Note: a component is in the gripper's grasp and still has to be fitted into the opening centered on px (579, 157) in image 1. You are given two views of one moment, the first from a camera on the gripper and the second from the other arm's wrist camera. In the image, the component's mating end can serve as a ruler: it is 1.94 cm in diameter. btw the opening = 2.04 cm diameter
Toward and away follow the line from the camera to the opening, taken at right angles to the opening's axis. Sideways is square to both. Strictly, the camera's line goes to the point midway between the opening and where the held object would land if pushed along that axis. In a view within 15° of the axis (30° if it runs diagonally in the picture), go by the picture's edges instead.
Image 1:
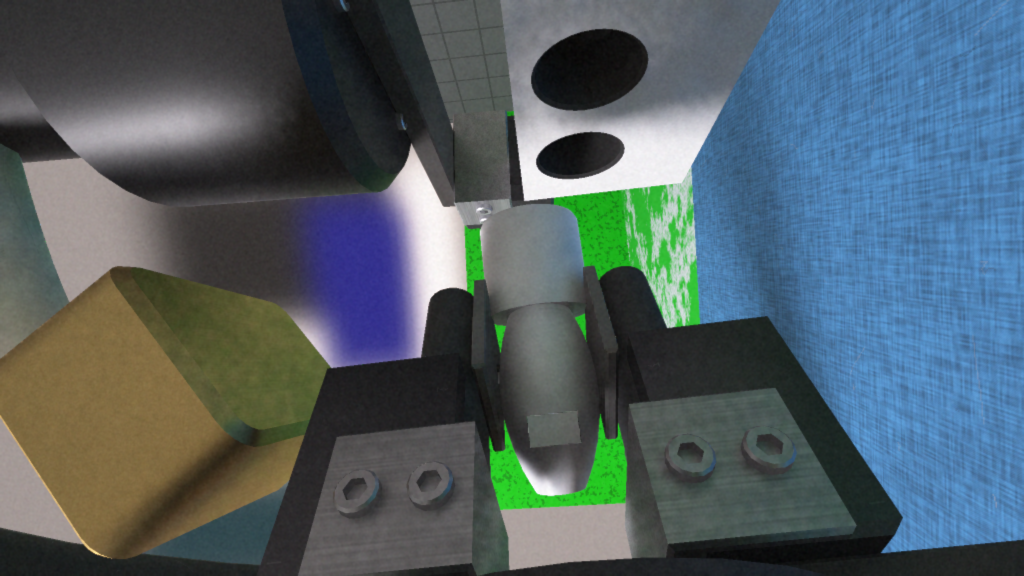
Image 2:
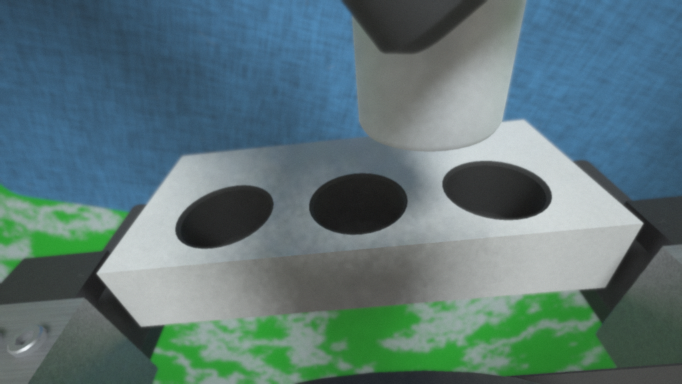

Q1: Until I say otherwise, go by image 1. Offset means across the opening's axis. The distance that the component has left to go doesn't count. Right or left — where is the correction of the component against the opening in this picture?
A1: Right
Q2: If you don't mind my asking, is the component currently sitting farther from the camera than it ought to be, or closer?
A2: closer
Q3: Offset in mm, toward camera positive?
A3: 20.4 mm
